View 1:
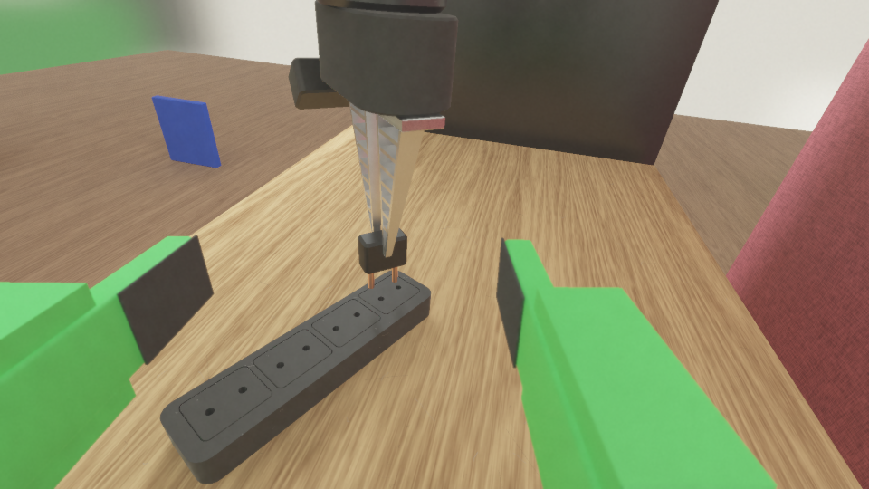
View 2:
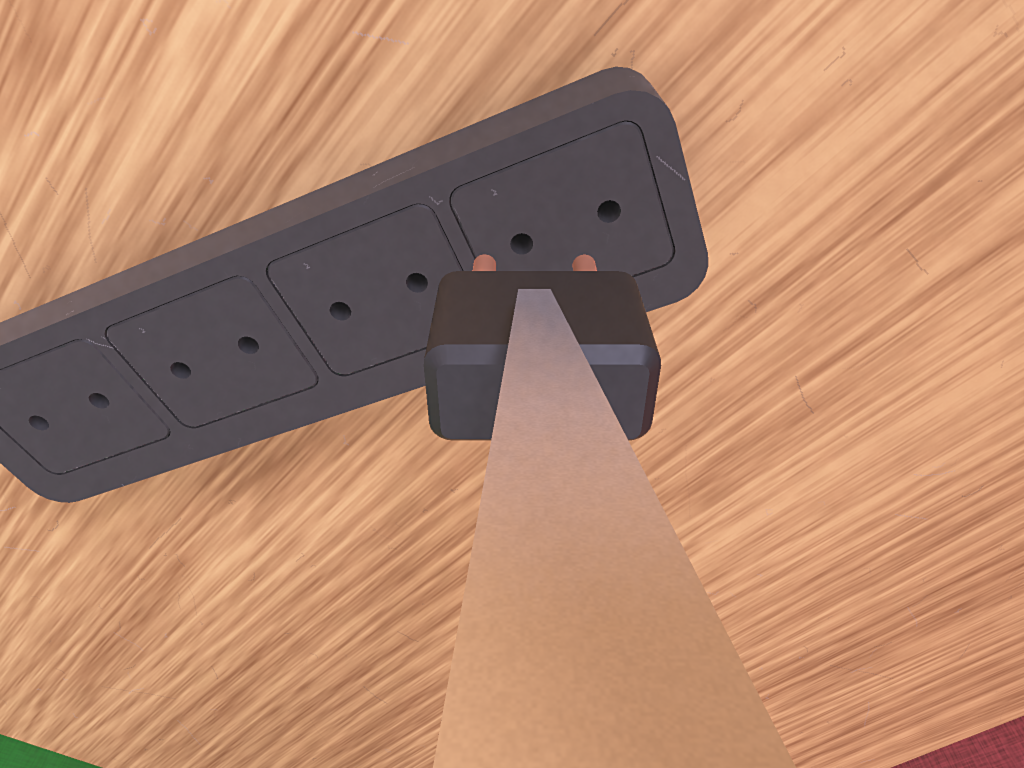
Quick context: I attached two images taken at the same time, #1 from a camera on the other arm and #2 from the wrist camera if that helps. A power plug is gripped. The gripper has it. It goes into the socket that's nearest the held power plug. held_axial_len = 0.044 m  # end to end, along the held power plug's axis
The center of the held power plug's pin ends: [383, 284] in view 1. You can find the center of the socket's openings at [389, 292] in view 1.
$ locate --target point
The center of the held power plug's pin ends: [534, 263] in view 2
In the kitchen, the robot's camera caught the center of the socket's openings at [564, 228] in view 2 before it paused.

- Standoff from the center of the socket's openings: 12.5 mm
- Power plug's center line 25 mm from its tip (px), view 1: [383, 257]
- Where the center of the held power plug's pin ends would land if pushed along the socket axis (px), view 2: [532, 237]
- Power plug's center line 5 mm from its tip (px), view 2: [534, 275]
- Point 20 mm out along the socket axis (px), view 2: [571, 271]

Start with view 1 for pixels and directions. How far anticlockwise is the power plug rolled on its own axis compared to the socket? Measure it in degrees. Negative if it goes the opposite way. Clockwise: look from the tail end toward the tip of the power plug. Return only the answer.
-22

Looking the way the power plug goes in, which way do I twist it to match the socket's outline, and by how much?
Counterclockwise, 22°
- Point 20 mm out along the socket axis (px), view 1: [390, 272]

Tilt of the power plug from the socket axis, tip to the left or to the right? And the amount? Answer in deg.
0°
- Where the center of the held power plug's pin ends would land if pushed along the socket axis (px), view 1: [383, 296]

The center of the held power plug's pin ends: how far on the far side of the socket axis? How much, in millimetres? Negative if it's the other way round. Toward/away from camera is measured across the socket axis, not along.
-4.4

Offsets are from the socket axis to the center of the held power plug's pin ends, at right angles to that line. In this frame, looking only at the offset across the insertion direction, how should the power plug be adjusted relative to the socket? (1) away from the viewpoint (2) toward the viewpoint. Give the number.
1
